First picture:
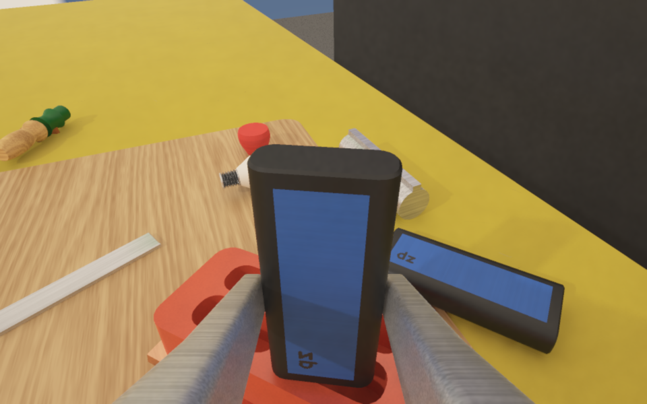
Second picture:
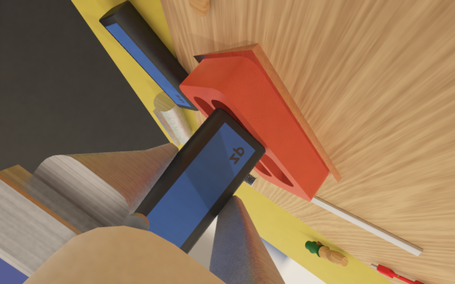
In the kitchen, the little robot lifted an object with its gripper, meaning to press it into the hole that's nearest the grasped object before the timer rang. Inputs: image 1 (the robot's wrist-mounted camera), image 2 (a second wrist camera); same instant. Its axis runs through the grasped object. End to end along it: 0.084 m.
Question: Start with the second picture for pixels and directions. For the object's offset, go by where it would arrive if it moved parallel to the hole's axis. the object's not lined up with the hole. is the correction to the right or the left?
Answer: to the left

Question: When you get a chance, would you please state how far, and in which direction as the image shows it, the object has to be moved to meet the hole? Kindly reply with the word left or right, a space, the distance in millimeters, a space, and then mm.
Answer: left 3.7 mm

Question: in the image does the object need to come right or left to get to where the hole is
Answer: left
